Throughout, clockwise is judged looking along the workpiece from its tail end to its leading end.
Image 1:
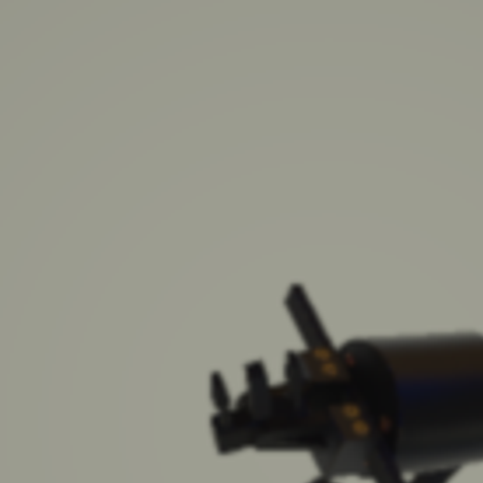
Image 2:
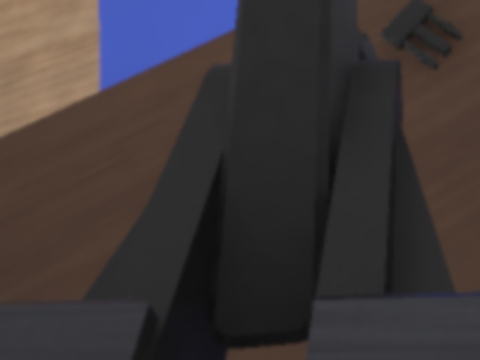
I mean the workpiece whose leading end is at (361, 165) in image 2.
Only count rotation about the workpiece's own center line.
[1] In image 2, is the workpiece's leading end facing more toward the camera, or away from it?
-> Away
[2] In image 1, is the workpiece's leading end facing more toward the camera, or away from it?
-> Toward
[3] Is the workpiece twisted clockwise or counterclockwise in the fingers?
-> Counterclockwise
